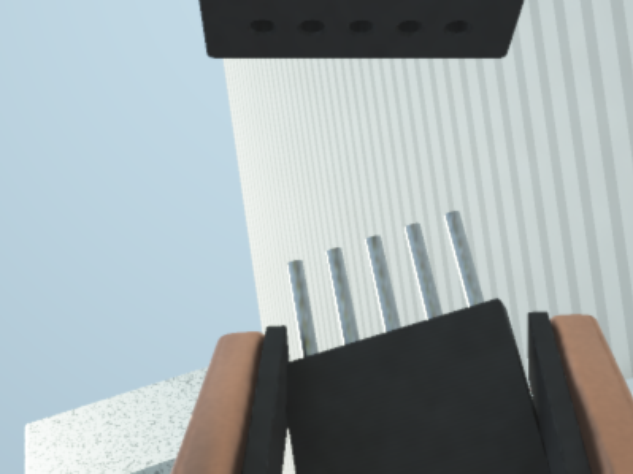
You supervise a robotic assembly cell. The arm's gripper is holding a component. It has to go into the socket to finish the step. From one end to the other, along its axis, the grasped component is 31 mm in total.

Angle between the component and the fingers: 43°
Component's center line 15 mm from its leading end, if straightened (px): (376, 370)
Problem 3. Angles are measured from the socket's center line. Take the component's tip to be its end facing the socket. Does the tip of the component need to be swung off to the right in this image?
Yes.
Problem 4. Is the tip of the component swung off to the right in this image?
No.
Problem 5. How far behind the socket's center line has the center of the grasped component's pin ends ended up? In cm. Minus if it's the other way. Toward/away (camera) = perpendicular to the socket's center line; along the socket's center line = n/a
3.2
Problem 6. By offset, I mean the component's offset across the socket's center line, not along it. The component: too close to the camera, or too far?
Too far
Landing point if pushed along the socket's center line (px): (370, 159)
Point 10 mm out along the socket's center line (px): (363, 116)
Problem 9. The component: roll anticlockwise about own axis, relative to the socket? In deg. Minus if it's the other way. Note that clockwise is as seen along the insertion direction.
17
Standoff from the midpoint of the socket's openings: 1.0 cm
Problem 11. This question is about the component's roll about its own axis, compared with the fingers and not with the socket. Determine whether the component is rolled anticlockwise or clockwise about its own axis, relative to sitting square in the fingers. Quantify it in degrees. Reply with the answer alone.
Anticlockwise, 11°
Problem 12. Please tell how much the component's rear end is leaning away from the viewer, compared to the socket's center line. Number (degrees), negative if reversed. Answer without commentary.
4
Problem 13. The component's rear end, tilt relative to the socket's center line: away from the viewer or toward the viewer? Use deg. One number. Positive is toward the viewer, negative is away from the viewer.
-4
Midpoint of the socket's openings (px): (361, 28)
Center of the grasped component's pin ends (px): (372, 238)
